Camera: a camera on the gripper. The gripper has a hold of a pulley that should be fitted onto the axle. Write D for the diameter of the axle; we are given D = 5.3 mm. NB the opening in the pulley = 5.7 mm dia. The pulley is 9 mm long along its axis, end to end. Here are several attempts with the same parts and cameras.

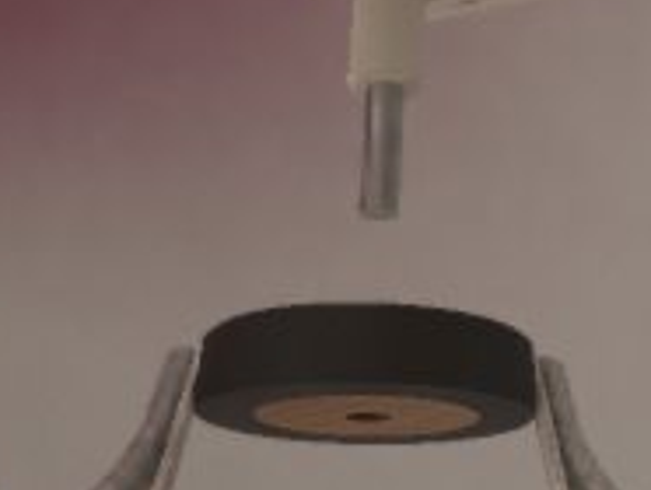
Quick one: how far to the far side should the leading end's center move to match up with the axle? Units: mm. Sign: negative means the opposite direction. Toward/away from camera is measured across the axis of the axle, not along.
0.0

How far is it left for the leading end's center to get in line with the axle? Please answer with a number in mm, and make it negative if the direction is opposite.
0.0
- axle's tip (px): (378, 214)
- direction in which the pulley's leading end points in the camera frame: [-0.01, -0.90, 0.43]

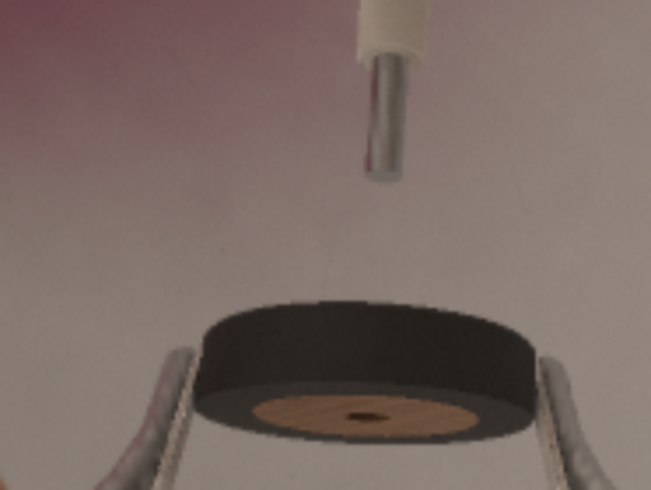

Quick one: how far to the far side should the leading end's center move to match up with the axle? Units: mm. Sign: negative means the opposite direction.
8.7
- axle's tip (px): (383, 176)
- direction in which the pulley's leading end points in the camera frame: [0.01, -0.90, 0.43]

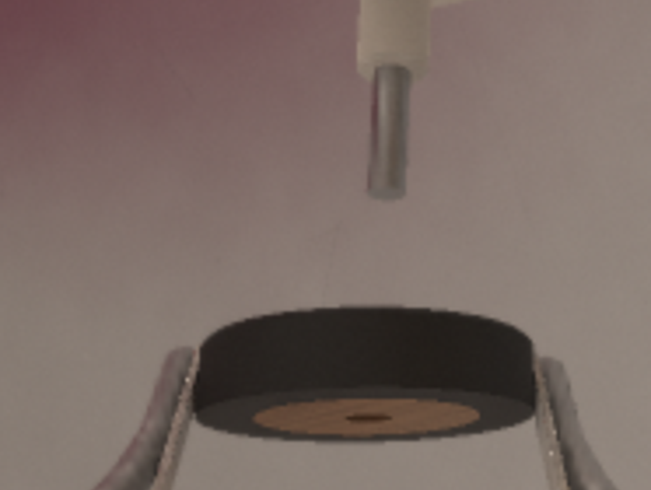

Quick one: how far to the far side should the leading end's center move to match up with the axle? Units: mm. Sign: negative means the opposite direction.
2.5

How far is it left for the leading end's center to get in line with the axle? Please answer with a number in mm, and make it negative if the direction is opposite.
-1.0
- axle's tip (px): (386, 194)
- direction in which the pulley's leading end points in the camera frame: [-0.04, -0.91, 0.41]

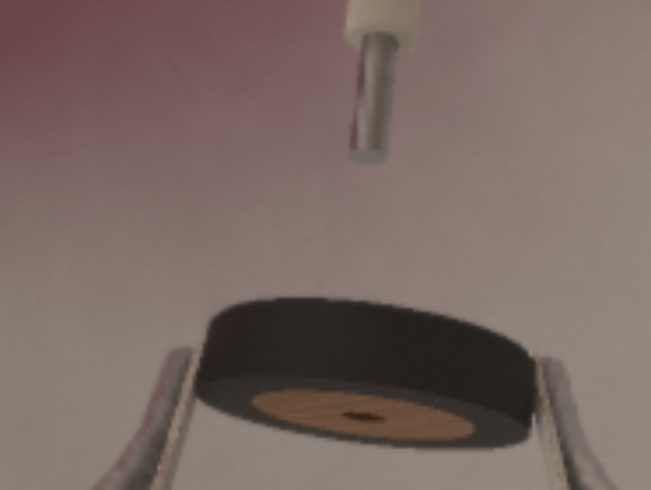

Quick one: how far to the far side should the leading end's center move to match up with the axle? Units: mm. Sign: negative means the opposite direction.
1.0

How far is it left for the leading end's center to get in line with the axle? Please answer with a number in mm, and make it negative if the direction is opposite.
3.6
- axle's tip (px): (368, 157)
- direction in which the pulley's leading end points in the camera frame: [0.10, -0.89, 0.44]

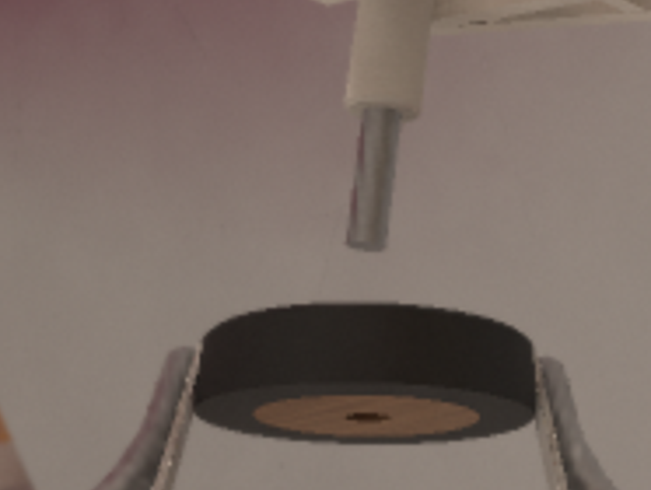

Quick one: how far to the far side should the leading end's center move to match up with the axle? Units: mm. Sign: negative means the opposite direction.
-1.2

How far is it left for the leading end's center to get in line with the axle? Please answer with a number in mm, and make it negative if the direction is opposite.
2.3
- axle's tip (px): (365, 246)
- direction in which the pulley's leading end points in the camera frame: [-0.01, -0.90, 0.43]

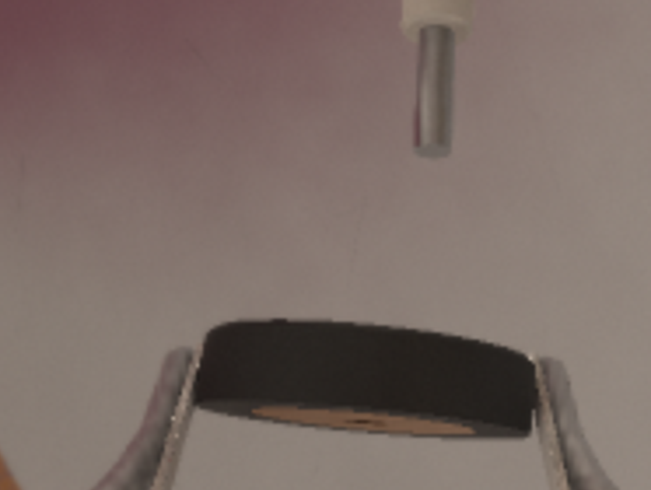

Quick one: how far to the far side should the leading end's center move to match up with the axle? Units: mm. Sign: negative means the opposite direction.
1.2

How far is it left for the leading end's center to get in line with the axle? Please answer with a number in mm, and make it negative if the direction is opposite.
-6.6
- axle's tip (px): (432, 151)
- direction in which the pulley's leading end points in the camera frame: [0.08, -0.94, 0.35]

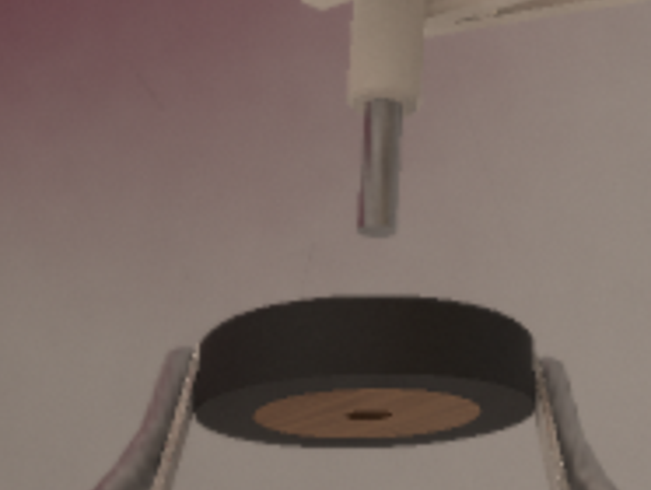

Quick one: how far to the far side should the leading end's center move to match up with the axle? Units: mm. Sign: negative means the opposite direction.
2.0

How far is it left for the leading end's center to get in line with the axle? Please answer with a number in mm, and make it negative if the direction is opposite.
-0.1
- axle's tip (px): (377, 231)
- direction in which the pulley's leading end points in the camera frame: [-0.05, -0.89, 0.46]
